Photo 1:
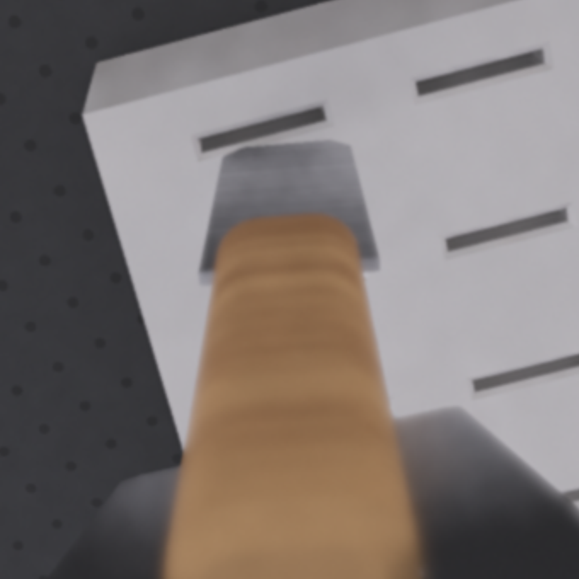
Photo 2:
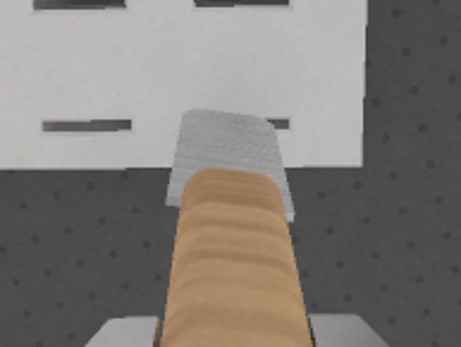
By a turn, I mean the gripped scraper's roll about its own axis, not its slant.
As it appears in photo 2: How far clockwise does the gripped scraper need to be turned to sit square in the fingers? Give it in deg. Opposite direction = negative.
-9

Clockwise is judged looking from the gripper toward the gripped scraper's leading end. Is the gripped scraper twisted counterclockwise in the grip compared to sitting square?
No

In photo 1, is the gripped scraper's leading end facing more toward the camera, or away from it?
Away

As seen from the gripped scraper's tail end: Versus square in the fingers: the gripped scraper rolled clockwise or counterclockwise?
Clockwise

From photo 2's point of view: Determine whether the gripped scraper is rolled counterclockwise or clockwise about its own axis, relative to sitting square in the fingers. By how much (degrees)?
Clockwise, 9 degrees
